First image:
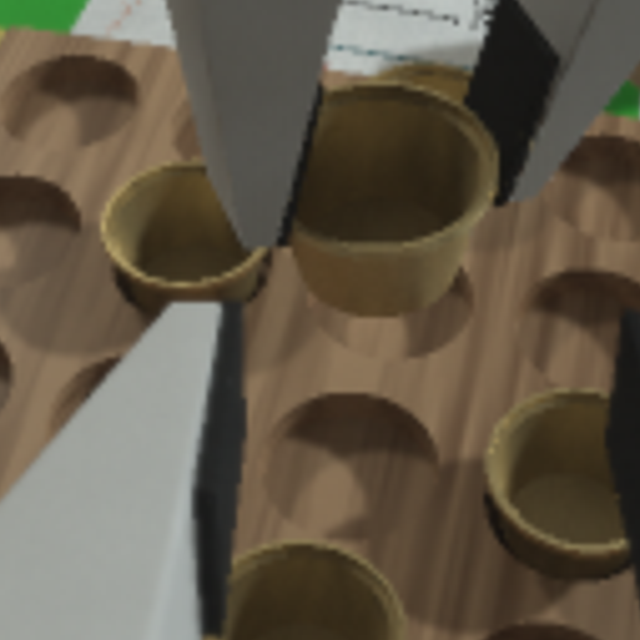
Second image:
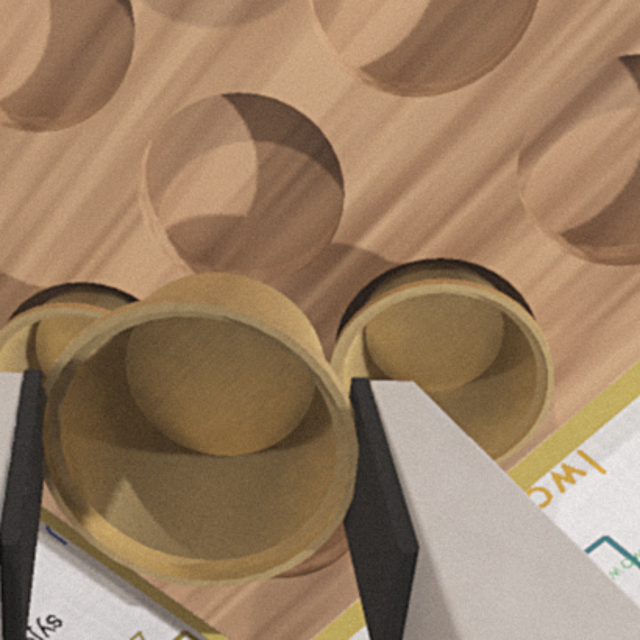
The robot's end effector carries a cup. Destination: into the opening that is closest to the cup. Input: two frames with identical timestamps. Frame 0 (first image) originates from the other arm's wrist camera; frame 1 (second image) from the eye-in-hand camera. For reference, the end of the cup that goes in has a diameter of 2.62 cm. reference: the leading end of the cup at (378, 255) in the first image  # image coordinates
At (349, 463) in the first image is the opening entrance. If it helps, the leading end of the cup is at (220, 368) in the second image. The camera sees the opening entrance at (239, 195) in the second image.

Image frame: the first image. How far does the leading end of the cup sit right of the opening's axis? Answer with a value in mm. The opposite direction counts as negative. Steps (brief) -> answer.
Leading end at (378, 255), opening at (349, 463)
Gap along the axis ≈ 60.0 mm
Pushed straight in, it lands at (367, 463)
Its miss has a component of 17.9 px right
Scale that way ≈ 5.16 px/mm
Offset = 17.9 / 5.16 = 3.5 mm
Answer: 3.5

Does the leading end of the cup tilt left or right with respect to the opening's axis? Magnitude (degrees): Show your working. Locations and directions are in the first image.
Leading end at (378, 255)
20 mm back along its center line: (377, 166)
If it were straight, that would be at (383, 166)
The difference has a component of 6.0 px left
At about 6.63 px/mm, that's 6.0 / 6.63 = 0.9 mm
Its back end leans asin(0.9 / 20) = 3° that way, so its leading end points right
Answer: 3° right

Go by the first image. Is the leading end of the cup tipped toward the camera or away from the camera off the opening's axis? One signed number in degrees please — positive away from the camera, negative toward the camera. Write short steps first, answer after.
Leading end at (378, 255)
20 mm back along its center line: (377, 166)
If it were straight, that would be at (383, 166)
The difference has a component of 0.3 px toward the camera
At about 4.62 px/mm, that's 0.3 / 4.62 = 0.1 mm
Its back end leans asin(0.1 / 20) = 0° that way
Answer: 0

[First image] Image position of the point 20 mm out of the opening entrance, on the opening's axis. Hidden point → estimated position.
(351, 402)

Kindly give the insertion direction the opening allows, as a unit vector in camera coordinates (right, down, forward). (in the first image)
[-0.03, 0.64, 0.77]

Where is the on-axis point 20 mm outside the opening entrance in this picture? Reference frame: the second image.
(228, 239)

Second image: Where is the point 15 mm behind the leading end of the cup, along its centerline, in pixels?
(201, 425)

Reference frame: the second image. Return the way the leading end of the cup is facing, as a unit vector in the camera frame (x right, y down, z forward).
[0.20, -0.45, 0.87]

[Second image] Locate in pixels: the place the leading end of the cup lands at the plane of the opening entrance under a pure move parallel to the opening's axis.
(258, 204)
